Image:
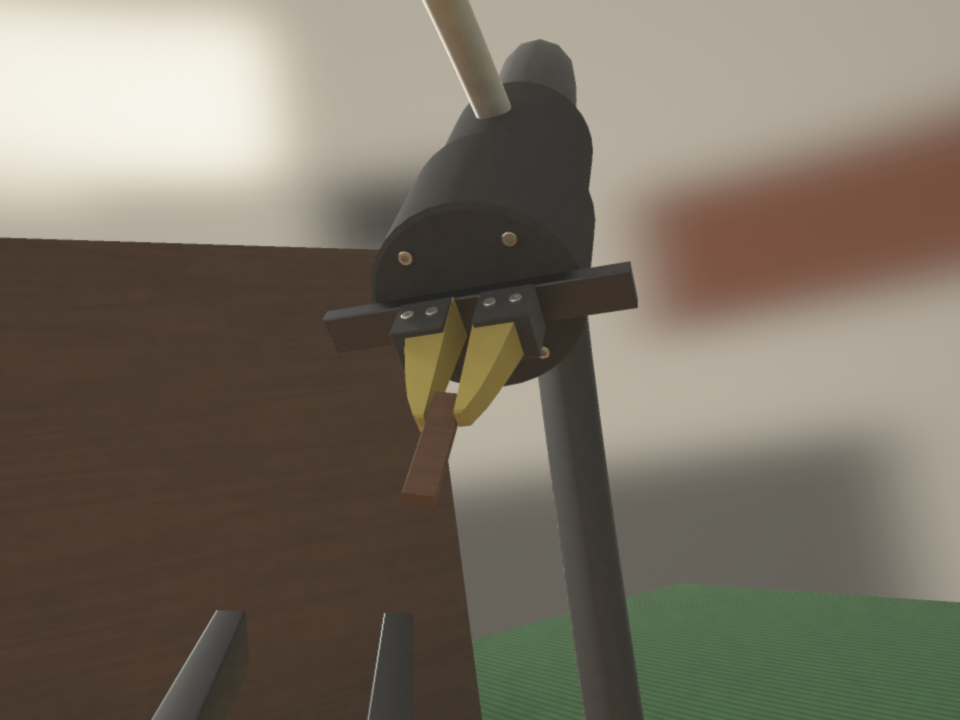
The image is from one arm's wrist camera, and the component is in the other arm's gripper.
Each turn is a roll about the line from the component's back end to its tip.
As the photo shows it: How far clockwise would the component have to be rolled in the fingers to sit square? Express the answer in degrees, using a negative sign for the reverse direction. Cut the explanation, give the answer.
-16.2
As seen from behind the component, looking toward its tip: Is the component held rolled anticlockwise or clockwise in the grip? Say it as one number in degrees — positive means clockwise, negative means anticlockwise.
-16.2
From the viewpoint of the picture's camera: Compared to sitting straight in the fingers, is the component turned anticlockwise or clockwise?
clockwise
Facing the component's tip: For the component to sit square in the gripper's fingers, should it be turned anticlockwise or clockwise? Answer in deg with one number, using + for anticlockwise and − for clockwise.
16.2
